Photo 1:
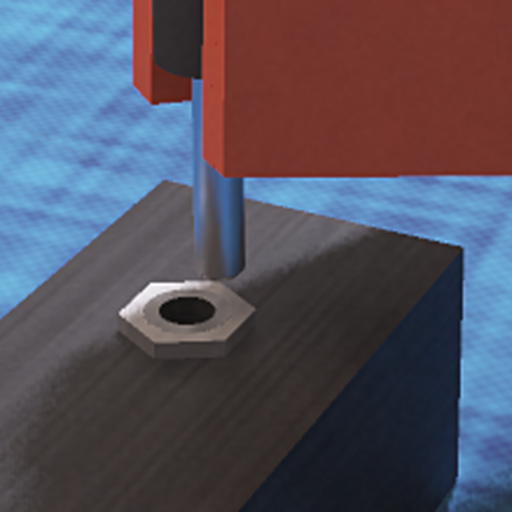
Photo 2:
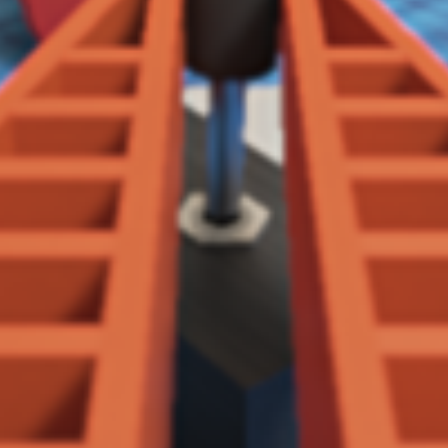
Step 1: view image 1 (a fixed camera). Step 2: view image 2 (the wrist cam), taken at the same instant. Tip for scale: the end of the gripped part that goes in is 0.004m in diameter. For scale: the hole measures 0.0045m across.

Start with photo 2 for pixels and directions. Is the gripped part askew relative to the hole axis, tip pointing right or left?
Left
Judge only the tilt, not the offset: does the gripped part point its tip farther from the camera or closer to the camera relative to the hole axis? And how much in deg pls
0°
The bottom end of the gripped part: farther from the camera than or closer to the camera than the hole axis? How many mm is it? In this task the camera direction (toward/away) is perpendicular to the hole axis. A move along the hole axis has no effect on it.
2.7 mm closer
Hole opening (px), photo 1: [187, 311]
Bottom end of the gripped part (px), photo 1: [219, 273]
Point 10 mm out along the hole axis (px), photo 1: [187, 193]
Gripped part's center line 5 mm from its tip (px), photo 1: [219, 214]
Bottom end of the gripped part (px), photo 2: [221, 210]
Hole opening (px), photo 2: [221, 216]
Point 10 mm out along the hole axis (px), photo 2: [222, 137]
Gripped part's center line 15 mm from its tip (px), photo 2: [228, 86]
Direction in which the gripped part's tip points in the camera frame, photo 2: [-0.05, 0.91, 0.42]
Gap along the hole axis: 2.6 mm
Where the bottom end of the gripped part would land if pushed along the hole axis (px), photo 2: [221, 231]
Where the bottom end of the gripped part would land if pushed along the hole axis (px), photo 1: [219, 303]
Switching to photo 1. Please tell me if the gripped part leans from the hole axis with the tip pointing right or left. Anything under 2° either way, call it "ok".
ok
